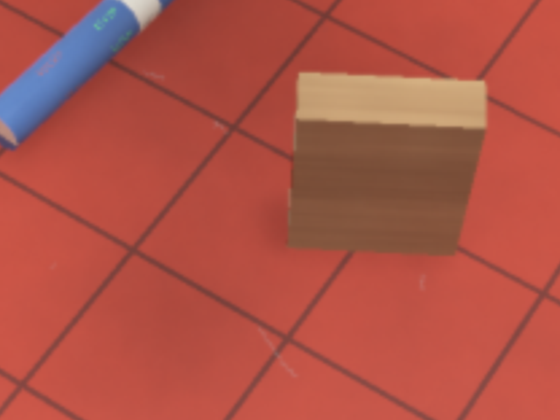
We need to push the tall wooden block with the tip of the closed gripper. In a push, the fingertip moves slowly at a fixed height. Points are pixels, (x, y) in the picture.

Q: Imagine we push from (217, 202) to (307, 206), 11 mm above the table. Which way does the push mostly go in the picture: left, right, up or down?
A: right

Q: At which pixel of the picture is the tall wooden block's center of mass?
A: (380, 169)

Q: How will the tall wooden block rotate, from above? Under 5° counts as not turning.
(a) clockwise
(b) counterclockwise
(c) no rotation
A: c
